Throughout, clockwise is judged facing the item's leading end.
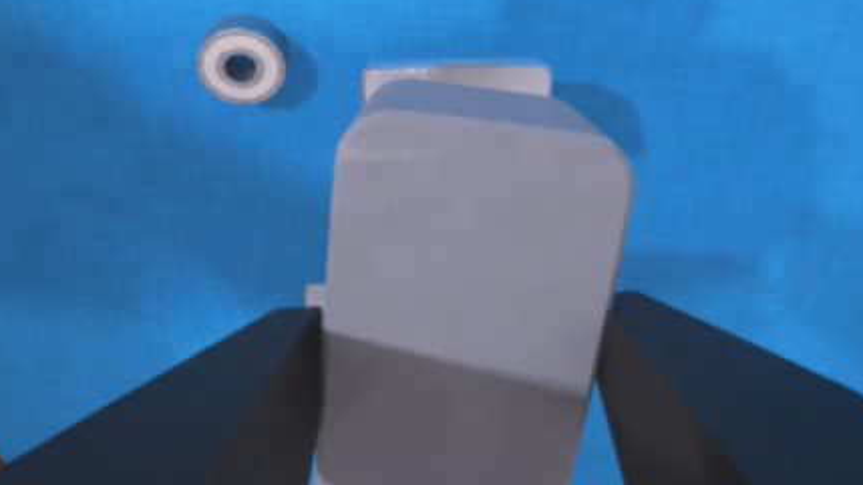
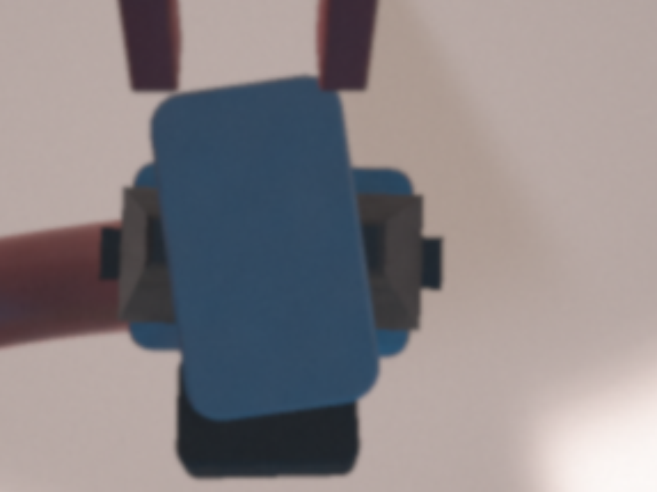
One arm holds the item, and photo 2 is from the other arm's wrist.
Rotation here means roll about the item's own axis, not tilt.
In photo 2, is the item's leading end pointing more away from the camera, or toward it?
toward
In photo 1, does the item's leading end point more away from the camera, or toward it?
away
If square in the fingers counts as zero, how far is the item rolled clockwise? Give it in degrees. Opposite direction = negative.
-10
